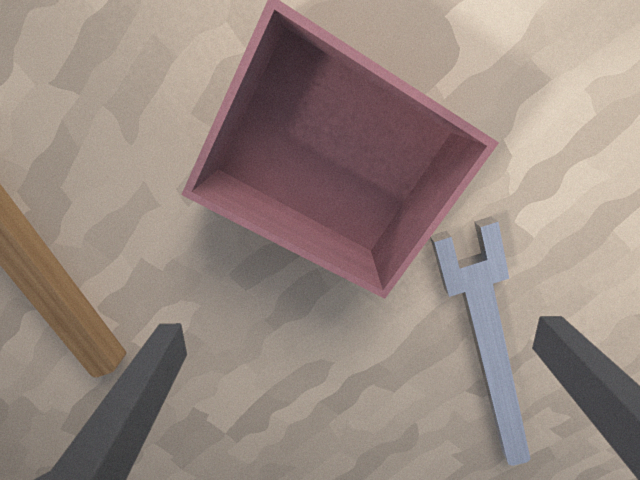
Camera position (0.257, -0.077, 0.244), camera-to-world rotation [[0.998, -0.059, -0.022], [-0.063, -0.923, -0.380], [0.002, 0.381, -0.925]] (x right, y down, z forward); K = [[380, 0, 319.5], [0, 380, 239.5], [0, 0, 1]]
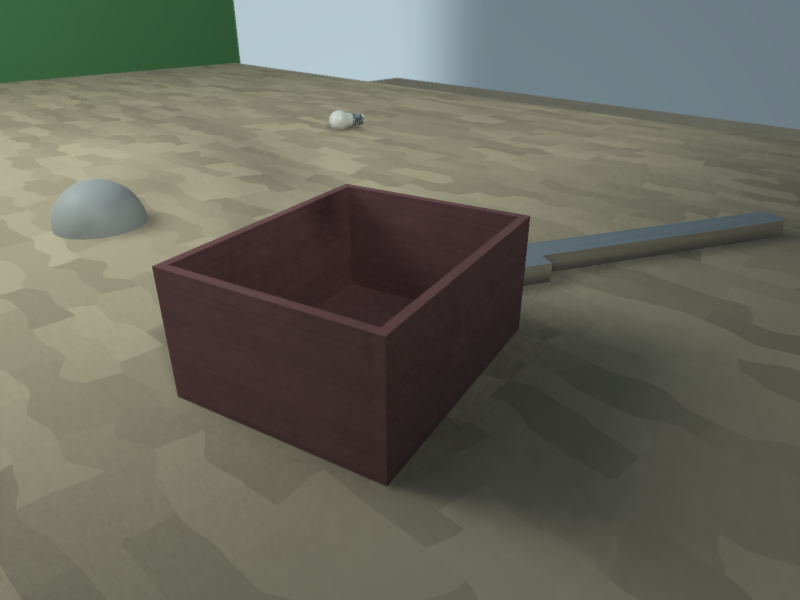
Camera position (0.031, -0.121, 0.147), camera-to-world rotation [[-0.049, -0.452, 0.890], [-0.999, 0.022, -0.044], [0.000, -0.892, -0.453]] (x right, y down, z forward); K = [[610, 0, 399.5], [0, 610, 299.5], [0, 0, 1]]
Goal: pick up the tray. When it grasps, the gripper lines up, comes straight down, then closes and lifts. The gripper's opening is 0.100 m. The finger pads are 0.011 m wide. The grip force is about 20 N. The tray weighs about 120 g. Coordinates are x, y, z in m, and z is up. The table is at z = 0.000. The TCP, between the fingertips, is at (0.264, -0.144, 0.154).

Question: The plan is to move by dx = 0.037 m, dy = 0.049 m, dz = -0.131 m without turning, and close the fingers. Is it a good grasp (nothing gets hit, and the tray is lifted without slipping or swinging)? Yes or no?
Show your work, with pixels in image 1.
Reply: Open fingertips: (309, 115) and (491, 111)
Their height above the table: 0.023 m
Way in: clear.
The fingers overlap it by 0.035 m from their tips.
Width at the pads: 0.023 m
Once gripped, the pads press on it head-on.
Weight: about 120 g
Center of mass: (333, 156), 0.059 m horizontally from the middle of where it's gripped
The pads can hold that.
Answer: Yes
